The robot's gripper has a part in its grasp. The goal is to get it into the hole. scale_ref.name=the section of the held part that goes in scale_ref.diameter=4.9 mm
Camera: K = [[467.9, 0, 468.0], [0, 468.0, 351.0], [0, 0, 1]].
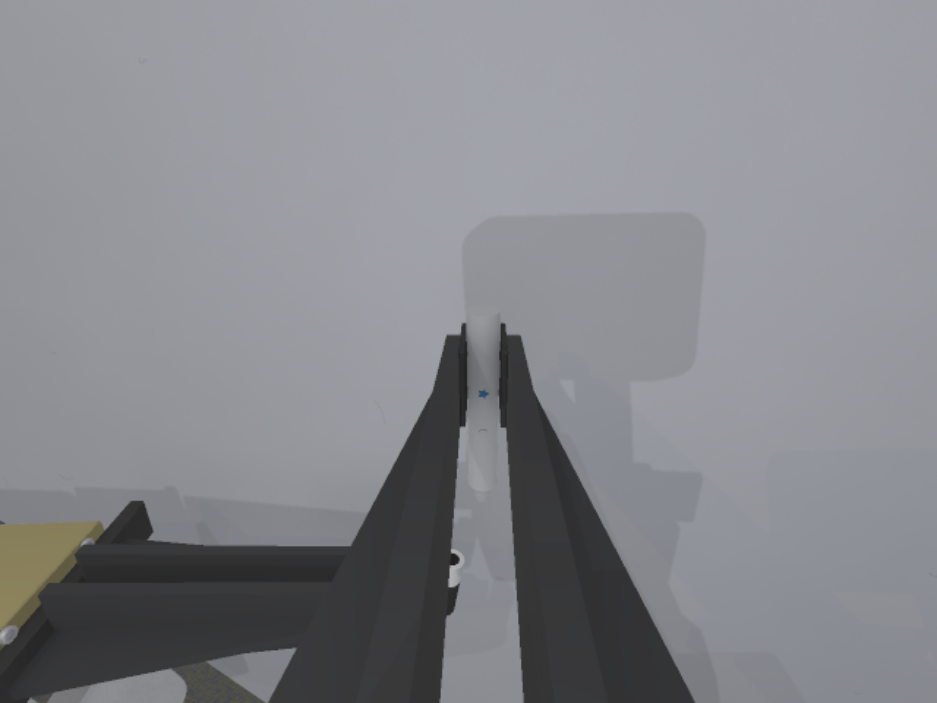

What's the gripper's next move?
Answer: Tilt the part's rear end 9 deg right and 3 deg away from the camera, pivoting on its leading end. Move the part 5.8 mm left and 1.0 mm away from the camera. Then slide it straight in.
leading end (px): x=482, y=499
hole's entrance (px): x=452, y=559
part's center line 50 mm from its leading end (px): x=483, y=355
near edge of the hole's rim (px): x=450, y=565
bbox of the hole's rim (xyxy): [444, 553, 459, 565]
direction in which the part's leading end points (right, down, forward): [0.01, 0.90, 0.43]
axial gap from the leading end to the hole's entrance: 28.9 mm
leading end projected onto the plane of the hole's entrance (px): x=468, y=565
